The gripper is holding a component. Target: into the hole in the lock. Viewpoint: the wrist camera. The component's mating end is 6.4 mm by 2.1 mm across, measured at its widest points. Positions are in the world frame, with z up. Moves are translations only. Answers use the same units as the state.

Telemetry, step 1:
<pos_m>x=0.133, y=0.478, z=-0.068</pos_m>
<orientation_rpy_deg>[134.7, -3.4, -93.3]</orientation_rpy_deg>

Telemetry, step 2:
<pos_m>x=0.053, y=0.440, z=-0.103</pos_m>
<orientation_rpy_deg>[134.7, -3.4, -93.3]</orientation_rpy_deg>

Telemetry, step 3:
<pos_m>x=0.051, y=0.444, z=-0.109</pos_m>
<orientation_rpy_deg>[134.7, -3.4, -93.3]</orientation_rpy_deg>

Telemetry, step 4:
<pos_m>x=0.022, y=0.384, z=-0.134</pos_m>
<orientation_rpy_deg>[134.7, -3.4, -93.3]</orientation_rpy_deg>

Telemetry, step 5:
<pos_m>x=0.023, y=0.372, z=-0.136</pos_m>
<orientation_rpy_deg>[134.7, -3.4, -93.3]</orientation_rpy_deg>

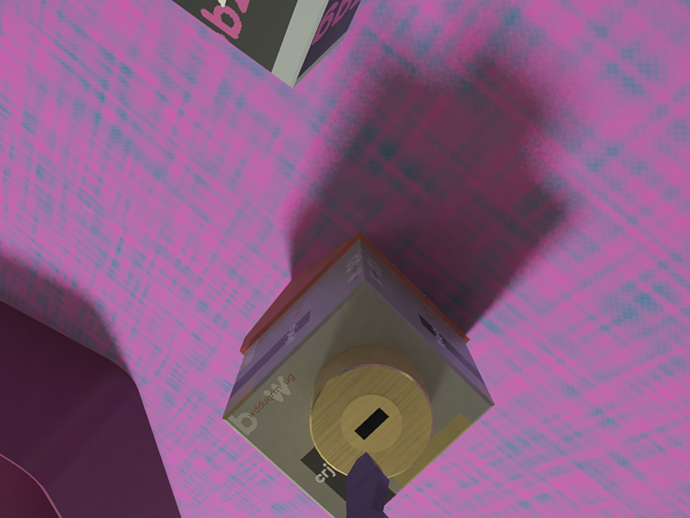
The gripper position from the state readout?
x=0.023, y=0.372, z=-0.136
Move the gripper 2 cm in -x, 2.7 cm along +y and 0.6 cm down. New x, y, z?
x=0.003, y=0.399, z=-0.142
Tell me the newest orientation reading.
[134.7, -3.4, -93.3]
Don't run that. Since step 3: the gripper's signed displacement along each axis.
x=-0.028, y=-0.072, z=-0.027
